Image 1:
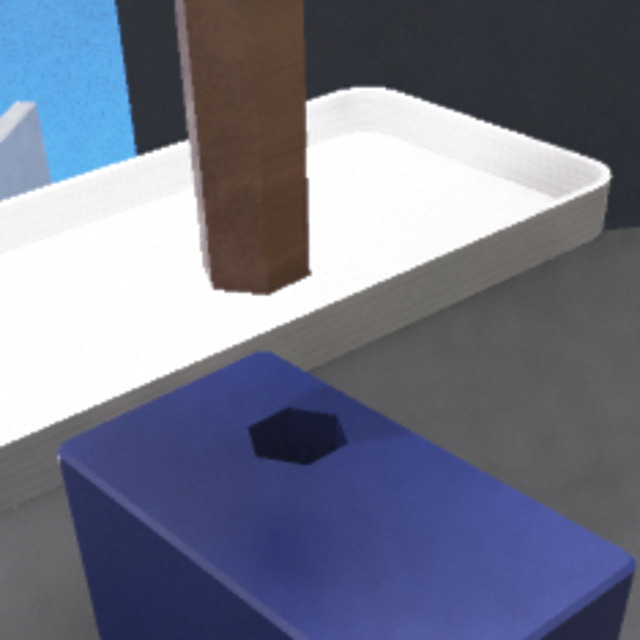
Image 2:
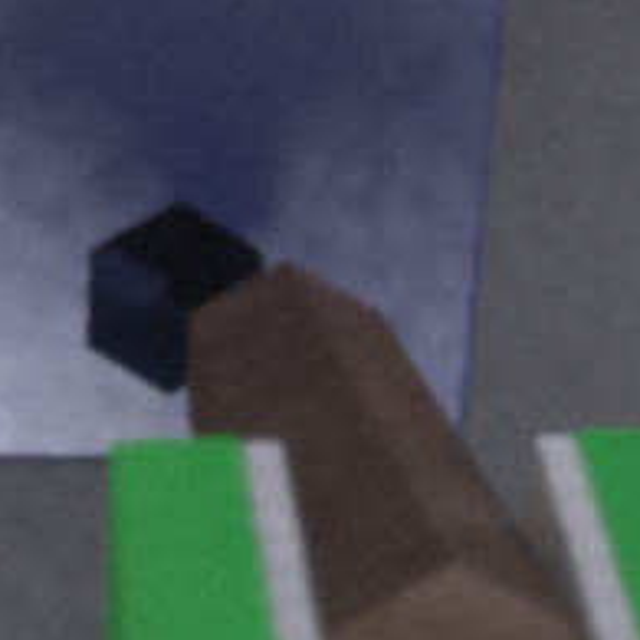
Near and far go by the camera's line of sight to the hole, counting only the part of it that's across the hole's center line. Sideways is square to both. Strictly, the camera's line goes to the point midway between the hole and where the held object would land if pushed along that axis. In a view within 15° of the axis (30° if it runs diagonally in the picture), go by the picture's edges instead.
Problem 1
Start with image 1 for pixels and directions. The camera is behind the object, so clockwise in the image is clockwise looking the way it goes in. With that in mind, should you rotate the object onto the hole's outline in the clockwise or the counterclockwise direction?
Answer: Rotate it in the clockwise direction.

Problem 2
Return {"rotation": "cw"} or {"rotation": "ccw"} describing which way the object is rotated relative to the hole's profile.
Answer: {"rotation": "ccw"}

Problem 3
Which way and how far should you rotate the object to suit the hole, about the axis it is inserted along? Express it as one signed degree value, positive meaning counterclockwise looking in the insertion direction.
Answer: -3°

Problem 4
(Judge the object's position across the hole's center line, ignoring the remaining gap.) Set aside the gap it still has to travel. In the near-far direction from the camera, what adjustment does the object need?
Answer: Move it nearer the camera.

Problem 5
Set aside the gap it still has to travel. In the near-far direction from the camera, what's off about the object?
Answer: It's too far from the camera.

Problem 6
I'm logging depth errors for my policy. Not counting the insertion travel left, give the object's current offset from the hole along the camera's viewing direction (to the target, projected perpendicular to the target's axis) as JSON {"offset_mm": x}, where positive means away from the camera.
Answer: {"offset_mm": 3}

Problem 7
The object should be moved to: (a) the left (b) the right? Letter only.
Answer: b
